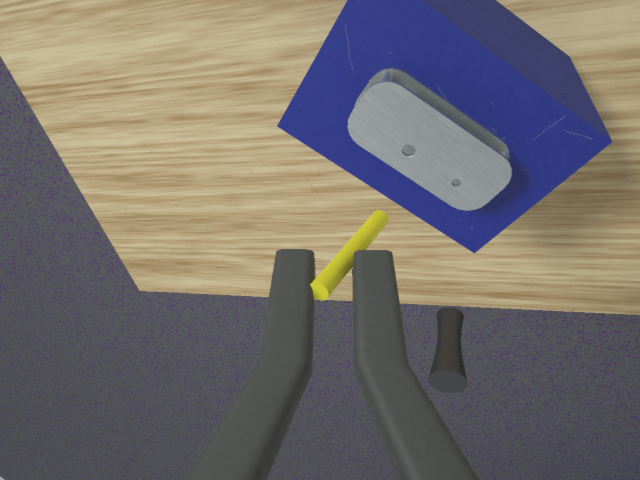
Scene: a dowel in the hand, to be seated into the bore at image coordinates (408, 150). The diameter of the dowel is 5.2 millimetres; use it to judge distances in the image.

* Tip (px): (380, 218)
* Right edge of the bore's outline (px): (415, 152)
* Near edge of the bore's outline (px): (410, 145)
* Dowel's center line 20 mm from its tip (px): (352, 250)
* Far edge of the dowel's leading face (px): (378, 225)
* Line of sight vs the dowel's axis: 35°
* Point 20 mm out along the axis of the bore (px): (404, 173)
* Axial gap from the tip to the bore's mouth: 84 mm
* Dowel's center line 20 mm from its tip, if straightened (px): (369, 262)
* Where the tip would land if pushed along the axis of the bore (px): (407, 104)

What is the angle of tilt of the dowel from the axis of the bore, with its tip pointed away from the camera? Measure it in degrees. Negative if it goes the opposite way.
6

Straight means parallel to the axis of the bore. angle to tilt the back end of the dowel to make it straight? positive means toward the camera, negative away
-6°

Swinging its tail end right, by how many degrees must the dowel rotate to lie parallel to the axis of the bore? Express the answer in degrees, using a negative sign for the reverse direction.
15

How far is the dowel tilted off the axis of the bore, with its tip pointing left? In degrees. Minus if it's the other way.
-15

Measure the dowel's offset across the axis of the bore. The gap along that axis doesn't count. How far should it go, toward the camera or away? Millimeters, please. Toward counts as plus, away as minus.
-22 mm

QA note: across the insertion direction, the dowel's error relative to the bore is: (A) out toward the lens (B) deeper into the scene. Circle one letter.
A
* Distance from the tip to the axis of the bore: 23 mm
